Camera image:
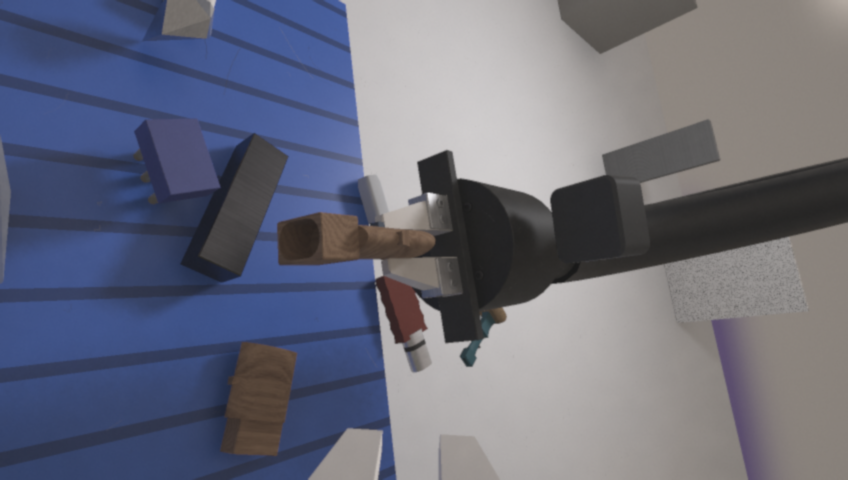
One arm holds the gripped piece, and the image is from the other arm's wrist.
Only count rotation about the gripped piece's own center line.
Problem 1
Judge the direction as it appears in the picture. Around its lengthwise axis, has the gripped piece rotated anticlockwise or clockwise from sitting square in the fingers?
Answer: clockwise
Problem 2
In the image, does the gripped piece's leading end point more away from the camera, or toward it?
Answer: toward
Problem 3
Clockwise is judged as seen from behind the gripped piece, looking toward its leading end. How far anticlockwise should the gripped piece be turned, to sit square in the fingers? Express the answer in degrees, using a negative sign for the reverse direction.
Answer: -5.2
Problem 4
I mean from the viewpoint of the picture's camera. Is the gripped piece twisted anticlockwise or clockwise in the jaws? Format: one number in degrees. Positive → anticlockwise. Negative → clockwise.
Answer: -5.2
